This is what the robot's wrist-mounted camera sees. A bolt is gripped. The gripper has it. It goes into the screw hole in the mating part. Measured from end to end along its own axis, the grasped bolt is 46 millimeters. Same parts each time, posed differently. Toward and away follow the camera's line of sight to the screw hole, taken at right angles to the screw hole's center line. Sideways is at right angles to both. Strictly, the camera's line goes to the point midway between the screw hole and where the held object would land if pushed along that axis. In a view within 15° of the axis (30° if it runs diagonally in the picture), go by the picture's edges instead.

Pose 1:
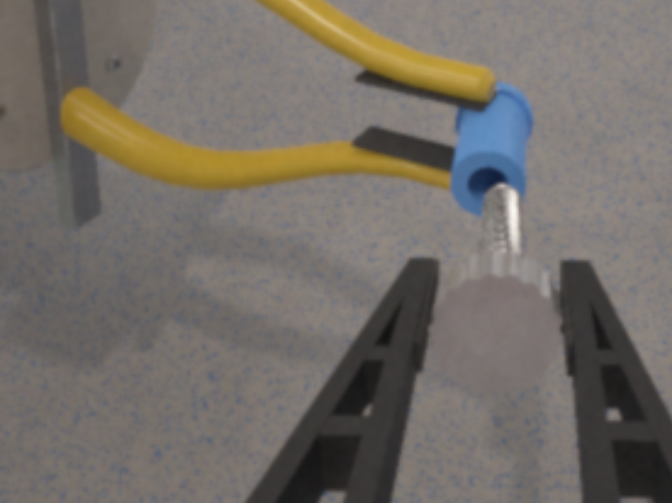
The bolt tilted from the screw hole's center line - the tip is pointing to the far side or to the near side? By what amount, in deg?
8 degrees to the far side
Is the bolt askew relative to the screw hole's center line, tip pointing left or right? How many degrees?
0 degrees
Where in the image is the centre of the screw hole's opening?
(488, 185)

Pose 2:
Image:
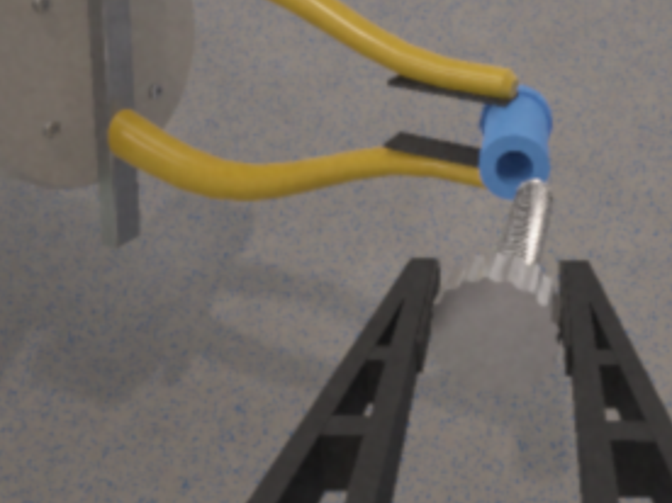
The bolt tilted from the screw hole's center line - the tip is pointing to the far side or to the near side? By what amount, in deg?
0 degrees
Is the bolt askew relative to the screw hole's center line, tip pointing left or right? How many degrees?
8 degrees right
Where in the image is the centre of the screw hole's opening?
(514, 168)

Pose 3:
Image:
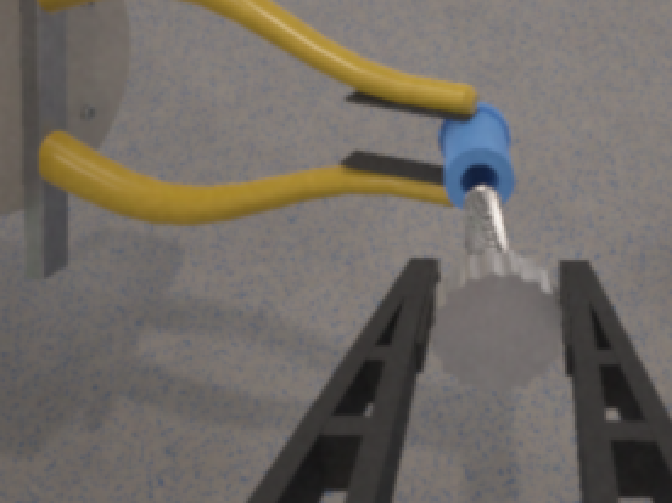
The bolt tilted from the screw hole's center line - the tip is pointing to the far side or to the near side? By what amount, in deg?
0 degrees
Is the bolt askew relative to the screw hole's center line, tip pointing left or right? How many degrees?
0 degrees
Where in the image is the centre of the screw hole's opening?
(479, 181)

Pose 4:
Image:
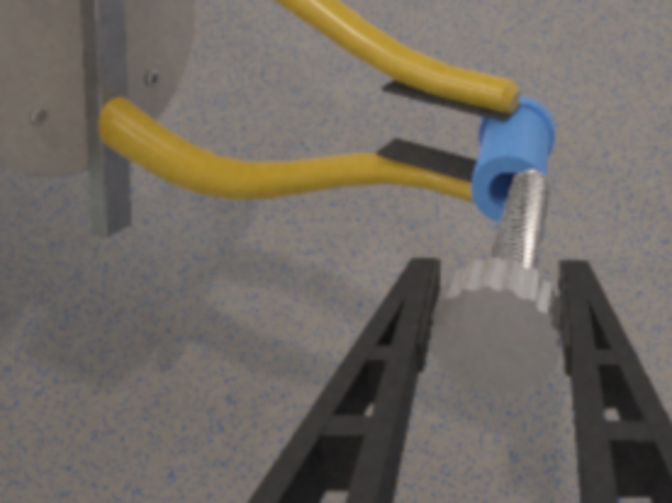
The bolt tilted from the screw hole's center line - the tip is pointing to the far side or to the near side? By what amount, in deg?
3 degrees to the near side
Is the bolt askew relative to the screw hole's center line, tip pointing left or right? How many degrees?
4 degrees right
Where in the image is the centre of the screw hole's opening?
(508, 190)

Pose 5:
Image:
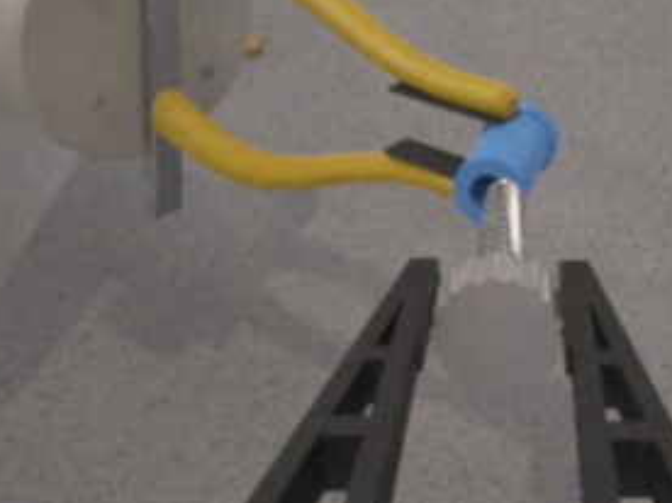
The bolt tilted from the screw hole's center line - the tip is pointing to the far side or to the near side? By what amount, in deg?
6 degrees to the far side
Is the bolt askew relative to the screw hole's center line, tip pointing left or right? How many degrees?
10 degrees left
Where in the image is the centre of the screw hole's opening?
(488, 193)

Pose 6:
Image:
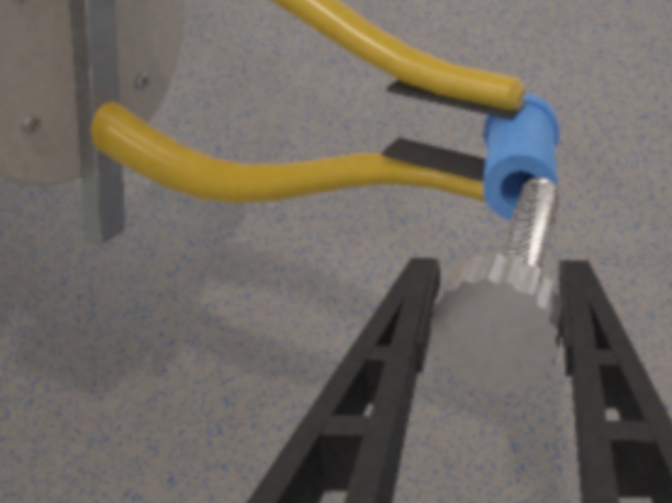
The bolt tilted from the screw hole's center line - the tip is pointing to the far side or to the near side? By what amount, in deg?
2 degrees to the far side
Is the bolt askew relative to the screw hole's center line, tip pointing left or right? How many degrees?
10 degrees right
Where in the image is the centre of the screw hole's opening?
(520, 189)

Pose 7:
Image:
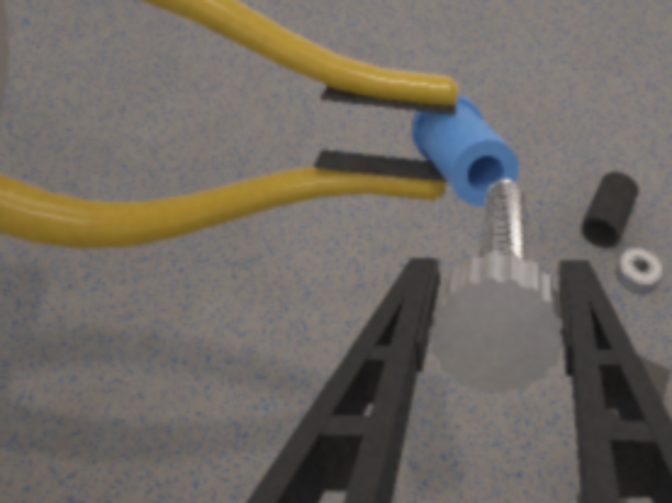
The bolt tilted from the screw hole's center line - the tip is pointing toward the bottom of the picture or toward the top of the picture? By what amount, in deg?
1 degree up
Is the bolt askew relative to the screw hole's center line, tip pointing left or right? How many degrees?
21 degrees right
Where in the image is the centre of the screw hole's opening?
(485, 173)

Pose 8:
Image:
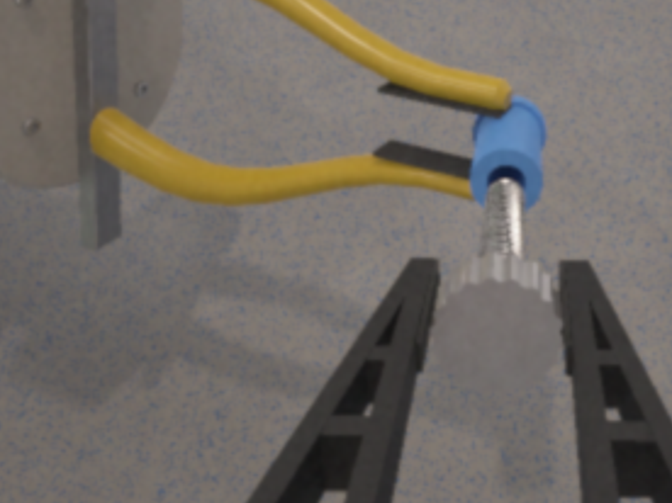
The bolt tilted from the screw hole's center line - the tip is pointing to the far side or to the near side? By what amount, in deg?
0 degrees
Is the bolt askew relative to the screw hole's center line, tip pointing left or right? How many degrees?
0 degrees
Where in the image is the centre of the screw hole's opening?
(506, 183)
